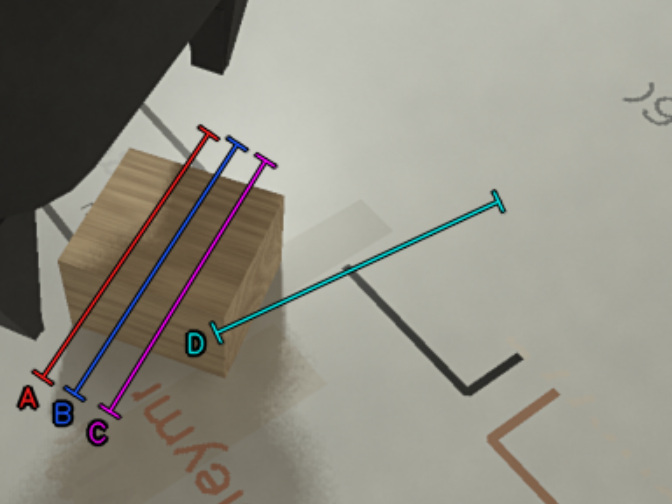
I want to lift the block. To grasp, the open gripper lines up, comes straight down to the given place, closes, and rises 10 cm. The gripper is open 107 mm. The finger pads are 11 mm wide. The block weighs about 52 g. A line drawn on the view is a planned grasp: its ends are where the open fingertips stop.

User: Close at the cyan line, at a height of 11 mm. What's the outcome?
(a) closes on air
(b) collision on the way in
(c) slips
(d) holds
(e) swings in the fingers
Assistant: b
